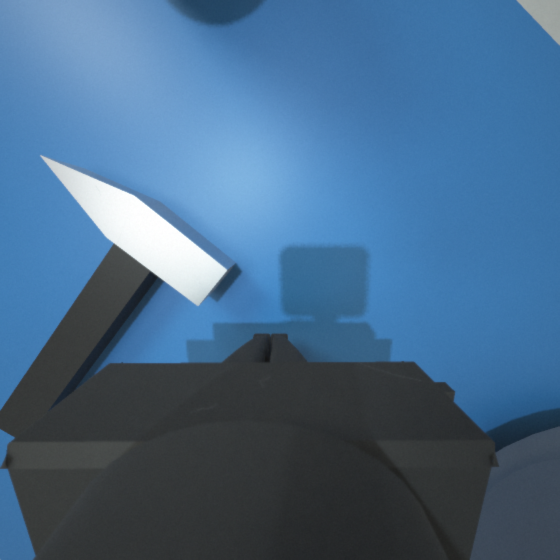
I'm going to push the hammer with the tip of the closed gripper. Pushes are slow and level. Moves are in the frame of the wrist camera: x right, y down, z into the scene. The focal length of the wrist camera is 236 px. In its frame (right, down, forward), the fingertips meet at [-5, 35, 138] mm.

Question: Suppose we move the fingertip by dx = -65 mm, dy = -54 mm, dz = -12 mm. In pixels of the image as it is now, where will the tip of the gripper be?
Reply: [149, 244]

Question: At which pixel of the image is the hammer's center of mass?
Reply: [152, 248]

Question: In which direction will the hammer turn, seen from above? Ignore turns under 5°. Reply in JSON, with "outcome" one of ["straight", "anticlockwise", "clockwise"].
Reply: {"outcome": "straight"}
